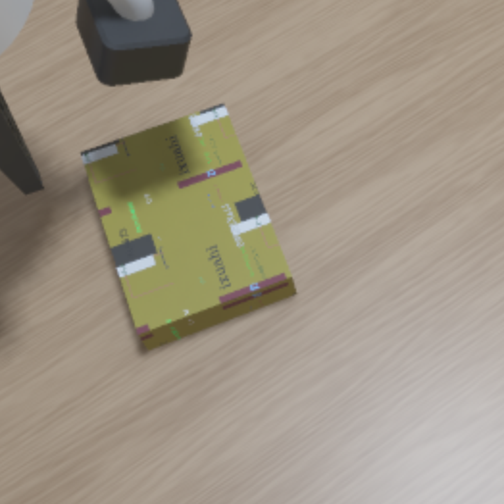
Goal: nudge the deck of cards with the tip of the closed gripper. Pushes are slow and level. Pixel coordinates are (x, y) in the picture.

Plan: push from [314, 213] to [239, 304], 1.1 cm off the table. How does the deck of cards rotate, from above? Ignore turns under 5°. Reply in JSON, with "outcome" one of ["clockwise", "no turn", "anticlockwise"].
{"outcome": "clockwise"}
